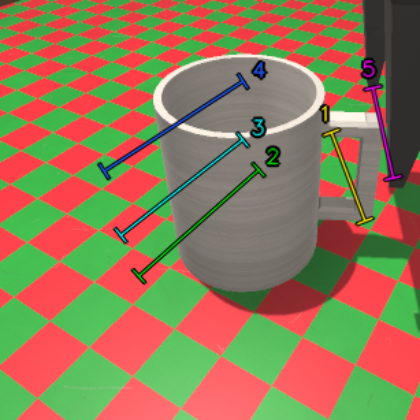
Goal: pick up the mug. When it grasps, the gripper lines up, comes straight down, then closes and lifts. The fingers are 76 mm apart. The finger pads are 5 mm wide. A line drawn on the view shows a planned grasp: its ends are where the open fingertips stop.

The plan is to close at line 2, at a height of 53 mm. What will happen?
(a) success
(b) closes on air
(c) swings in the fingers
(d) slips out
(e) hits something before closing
a
